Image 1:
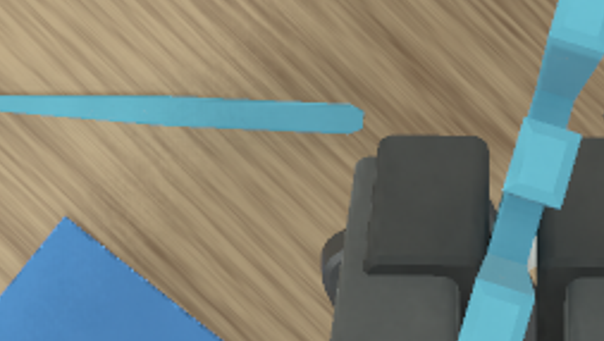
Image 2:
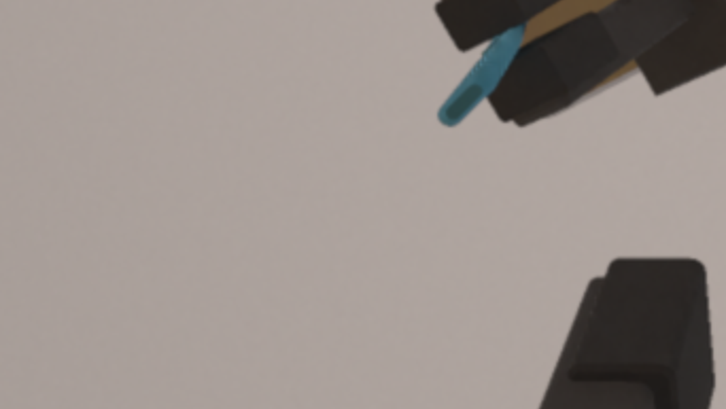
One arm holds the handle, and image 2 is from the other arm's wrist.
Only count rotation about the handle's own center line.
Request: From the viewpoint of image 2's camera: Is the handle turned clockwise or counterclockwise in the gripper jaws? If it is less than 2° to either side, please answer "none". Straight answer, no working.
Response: counterclockwise
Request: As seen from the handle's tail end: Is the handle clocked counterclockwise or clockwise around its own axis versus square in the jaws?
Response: clockwise
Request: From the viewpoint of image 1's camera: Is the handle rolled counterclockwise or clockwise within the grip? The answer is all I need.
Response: clockwise
